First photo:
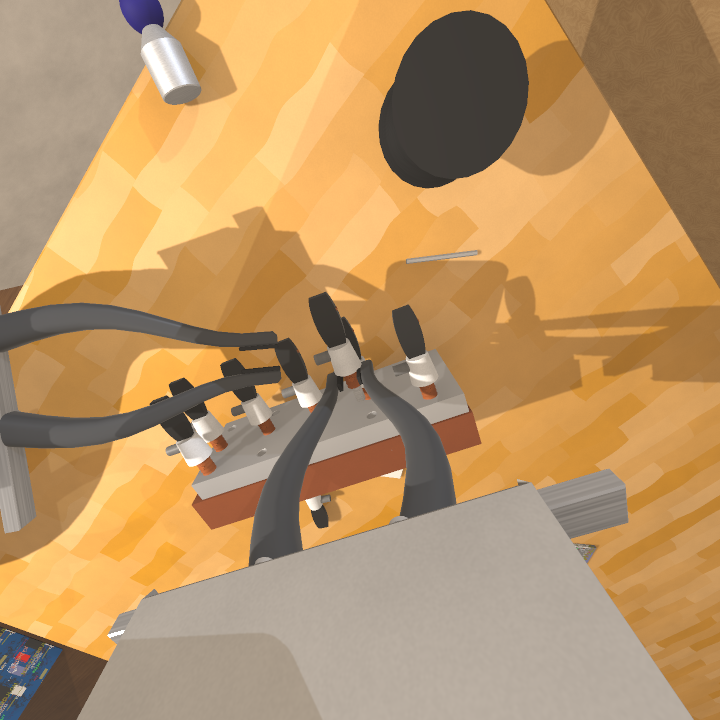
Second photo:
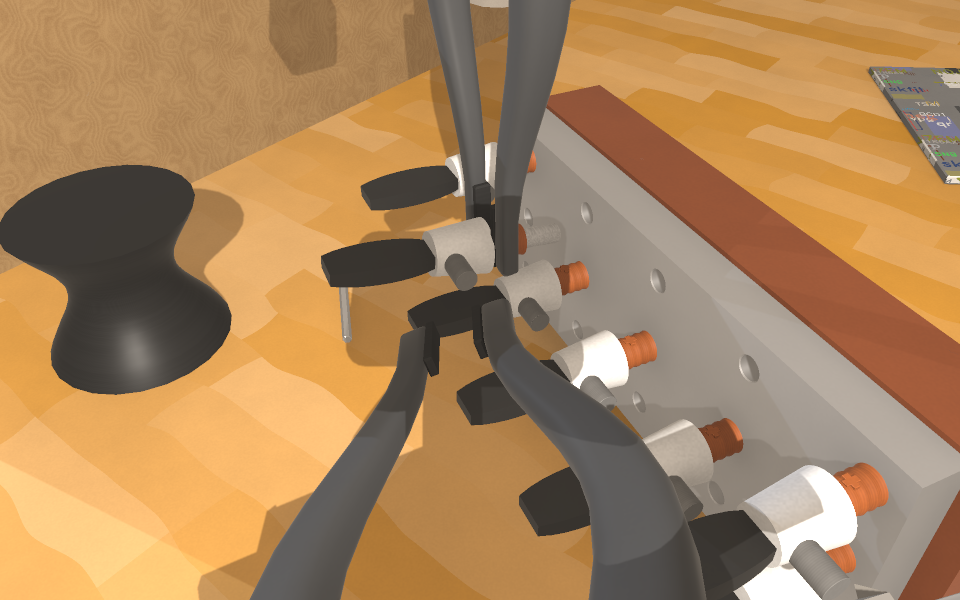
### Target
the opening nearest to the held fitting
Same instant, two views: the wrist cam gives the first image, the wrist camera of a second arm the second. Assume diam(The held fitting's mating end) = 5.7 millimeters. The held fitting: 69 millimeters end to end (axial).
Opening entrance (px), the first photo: (371, 415)
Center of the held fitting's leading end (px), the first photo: (361, 399)
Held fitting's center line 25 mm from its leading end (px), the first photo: (347, 366)
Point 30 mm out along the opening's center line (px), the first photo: (354, 374)
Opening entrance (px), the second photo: (586, 213)
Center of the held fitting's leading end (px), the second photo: (556, 233)
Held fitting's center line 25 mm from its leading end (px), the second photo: (479, 245)
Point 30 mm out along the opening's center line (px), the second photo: (496, 237)
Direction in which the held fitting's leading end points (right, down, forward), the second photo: [0.92, -0.18, 0.36]
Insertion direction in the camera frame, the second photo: [0.91, -0.27, 0.31]
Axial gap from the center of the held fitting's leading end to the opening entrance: 12 mm
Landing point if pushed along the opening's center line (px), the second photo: (590, 223)
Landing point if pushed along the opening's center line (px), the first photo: (367, 414)
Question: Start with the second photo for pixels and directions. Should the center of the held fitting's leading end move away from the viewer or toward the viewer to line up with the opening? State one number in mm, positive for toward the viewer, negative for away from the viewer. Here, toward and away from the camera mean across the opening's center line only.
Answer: 0
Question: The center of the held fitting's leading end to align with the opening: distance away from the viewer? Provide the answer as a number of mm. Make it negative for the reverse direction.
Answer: 0
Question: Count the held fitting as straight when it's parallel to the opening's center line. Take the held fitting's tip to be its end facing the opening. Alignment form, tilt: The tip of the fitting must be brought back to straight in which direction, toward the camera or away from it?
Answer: The tip must be brought back 2.2° toward the camera.
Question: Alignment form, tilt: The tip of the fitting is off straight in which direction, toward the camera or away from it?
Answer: The tip is off straight by 2.2° away from the camera.
